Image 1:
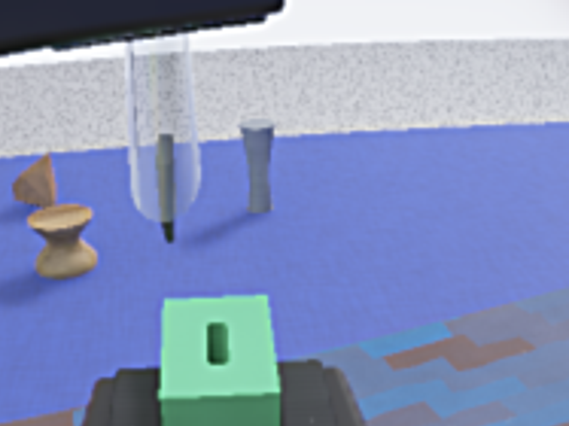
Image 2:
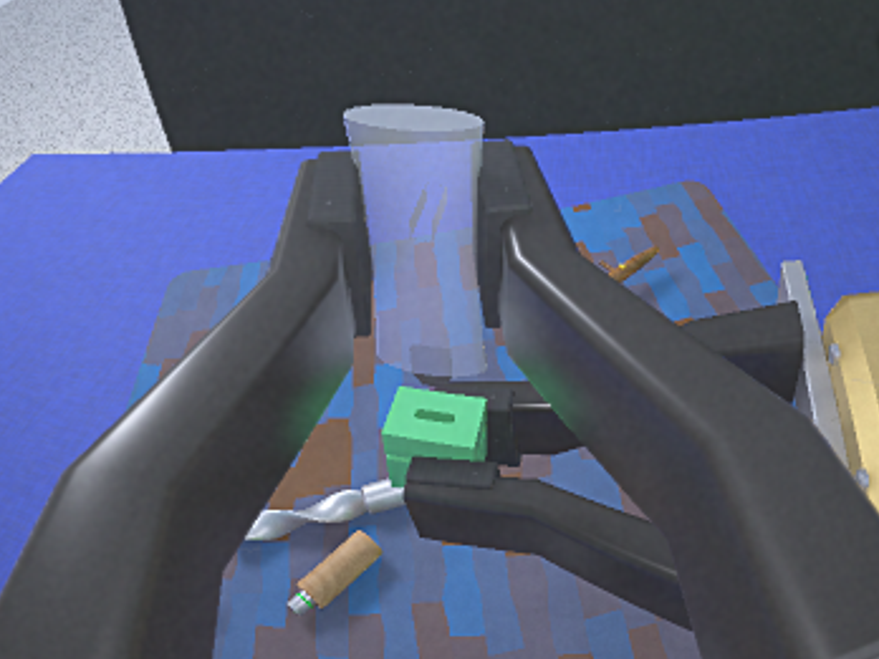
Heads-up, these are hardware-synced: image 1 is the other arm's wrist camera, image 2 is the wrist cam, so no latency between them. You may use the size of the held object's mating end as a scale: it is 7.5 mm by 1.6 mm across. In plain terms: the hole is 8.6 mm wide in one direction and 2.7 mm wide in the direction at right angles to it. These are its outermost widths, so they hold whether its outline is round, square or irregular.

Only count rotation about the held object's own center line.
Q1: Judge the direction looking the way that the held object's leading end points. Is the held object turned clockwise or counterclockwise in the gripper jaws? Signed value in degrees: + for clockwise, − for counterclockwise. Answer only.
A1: 17
